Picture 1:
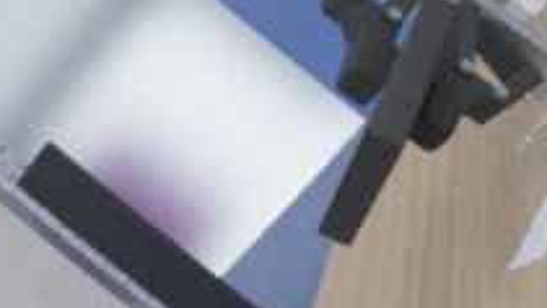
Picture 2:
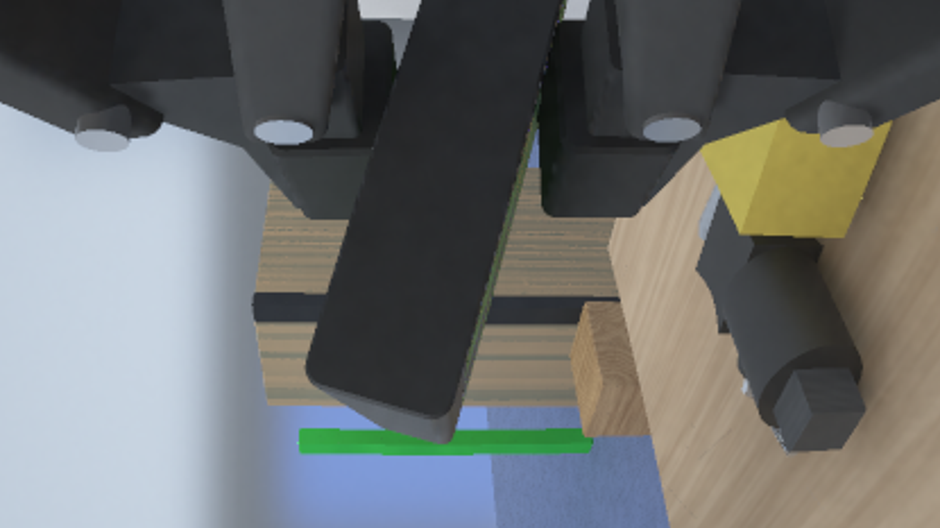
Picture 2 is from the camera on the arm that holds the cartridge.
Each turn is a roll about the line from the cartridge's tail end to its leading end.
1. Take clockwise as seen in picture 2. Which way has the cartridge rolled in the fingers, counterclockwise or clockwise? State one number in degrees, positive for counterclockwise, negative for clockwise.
-16
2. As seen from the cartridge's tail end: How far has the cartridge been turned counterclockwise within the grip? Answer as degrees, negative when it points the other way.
-16
